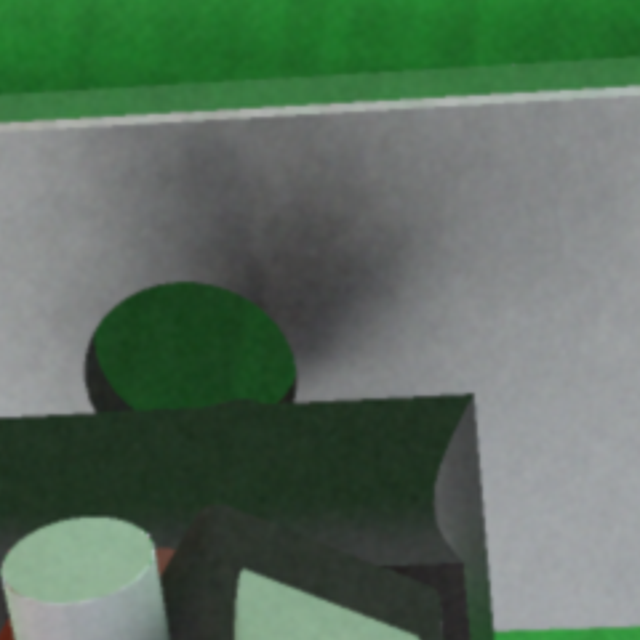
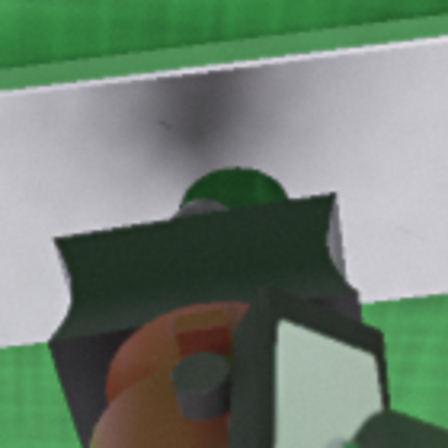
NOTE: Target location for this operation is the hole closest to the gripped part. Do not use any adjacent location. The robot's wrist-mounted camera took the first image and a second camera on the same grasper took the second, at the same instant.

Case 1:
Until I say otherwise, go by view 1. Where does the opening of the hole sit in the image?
[190, 378]
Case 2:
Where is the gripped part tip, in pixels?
[246, 445]
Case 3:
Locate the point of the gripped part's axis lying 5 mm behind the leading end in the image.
[237, 487]
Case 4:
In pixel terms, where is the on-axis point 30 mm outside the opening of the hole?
[136, 634]
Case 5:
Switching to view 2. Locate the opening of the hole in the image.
[235, 212]
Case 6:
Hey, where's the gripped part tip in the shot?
[203, 223]
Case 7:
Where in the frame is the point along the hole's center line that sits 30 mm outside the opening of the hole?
[248, 385]
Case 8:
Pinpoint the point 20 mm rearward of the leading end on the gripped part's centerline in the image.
[213, 332]
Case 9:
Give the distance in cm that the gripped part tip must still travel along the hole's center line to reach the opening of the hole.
0.46 cm
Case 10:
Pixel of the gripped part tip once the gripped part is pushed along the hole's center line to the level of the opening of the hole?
[202, 199]
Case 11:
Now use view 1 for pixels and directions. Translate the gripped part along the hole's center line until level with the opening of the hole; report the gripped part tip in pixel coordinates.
[252, 410]
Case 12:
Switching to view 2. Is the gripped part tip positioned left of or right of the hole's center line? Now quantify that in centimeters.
0.40 cm left
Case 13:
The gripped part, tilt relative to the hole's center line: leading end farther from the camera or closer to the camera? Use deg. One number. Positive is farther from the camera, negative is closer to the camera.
2
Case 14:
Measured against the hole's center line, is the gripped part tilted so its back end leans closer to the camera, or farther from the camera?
Closer
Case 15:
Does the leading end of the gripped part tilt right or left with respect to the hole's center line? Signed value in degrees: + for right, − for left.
-2
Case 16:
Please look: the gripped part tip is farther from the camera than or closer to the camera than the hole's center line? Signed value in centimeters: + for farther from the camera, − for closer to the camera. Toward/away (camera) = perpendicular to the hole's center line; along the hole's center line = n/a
-0.23
